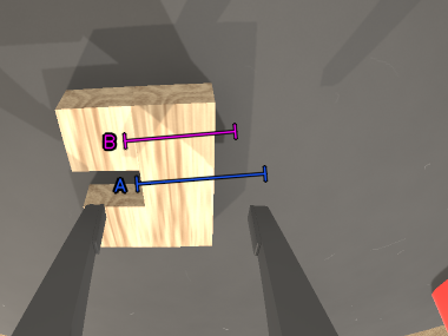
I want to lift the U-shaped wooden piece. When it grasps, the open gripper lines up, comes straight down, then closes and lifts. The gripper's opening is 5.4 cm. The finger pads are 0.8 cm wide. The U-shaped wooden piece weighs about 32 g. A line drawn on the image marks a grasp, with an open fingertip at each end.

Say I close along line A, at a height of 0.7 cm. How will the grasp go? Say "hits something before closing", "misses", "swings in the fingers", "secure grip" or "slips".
secure grip
